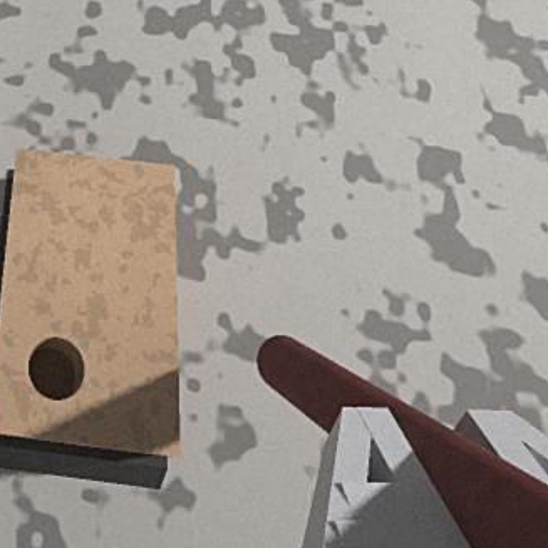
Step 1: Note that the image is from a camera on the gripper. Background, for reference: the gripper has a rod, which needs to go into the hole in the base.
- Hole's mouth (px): [56, 368]
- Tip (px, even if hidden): [281, 361]
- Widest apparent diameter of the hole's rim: 64 px
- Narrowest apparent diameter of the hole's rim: 56 px
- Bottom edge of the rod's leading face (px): [283, 385]
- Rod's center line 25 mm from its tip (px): [365, 419]
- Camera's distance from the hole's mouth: 12.0 cm
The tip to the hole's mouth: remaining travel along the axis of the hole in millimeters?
Can't tell exactly when looking along the axis: probably 0 to 12 mm. A side view would help.
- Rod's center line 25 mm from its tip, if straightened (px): [353, 341]
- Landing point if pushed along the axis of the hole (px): [275, 363]
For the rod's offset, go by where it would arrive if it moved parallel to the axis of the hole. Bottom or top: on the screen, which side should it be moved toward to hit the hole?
bottom
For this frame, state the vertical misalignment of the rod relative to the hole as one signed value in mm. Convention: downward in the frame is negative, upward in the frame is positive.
+0.7 mm
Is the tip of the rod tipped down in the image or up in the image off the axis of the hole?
Up
